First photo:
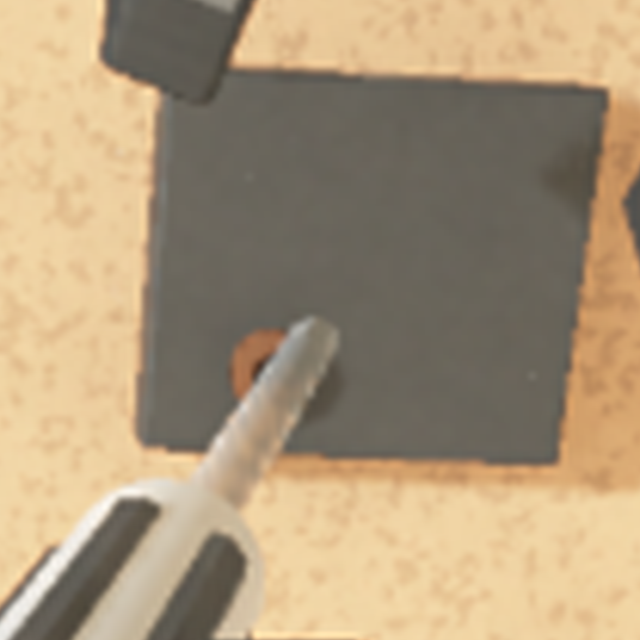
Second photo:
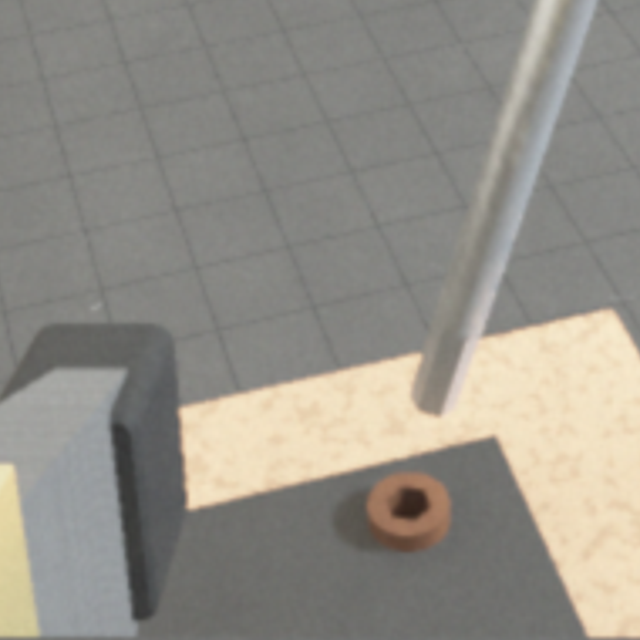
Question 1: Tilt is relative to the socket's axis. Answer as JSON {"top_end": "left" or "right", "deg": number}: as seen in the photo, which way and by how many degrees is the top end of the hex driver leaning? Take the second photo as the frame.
{"top_end": "right", "deg": 16}

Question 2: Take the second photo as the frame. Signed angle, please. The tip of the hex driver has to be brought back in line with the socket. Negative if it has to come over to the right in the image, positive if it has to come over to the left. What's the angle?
-16°

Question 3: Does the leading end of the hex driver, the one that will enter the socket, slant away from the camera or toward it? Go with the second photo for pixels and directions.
toward

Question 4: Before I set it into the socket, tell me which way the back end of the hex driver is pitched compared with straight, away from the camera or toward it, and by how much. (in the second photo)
Away from the camera by 6°

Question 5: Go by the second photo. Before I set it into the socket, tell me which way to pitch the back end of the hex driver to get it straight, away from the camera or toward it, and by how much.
Toward the camera by 6°

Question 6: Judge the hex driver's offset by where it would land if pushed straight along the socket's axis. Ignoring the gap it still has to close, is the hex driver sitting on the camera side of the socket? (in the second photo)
Yes

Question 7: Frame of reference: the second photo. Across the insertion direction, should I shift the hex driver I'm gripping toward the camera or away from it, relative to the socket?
I should shift it away from the camera.

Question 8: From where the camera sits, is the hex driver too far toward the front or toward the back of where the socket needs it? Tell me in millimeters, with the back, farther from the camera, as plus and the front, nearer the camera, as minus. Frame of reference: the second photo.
-7.6 mm

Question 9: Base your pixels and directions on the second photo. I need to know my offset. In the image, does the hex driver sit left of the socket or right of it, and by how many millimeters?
Right of it, 2.7 mm
